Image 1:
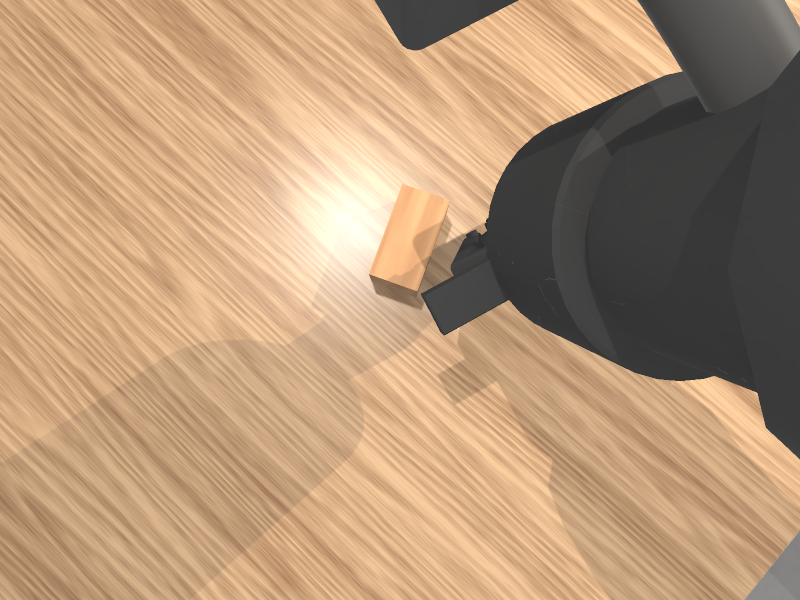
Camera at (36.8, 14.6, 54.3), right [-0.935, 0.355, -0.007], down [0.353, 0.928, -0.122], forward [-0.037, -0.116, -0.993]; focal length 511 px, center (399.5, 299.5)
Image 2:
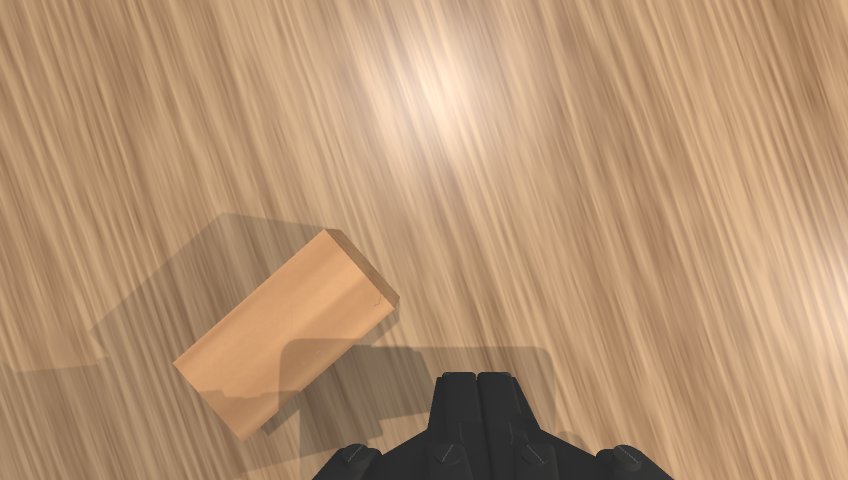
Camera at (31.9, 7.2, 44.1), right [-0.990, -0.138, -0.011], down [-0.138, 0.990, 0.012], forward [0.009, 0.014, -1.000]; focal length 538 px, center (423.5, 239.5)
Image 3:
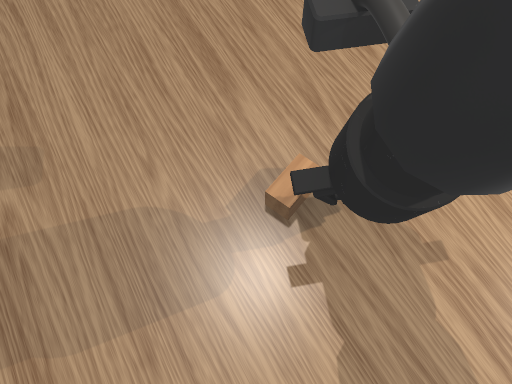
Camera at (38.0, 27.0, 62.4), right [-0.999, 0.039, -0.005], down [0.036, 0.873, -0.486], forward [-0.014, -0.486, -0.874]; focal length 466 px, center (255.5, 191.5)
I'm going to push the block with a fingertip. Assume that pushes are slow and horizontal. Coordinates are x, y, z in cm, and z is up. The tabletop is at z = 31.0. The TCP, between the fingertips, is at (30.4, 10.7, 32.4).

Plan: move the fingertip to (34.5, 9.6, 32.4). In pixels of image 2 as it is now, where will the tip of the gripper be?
(297, 328)

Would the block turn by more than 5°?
Yes.

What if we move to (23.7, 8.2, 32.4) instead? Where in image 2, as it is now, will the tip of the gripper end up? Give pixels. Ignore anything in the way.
(802, 333)
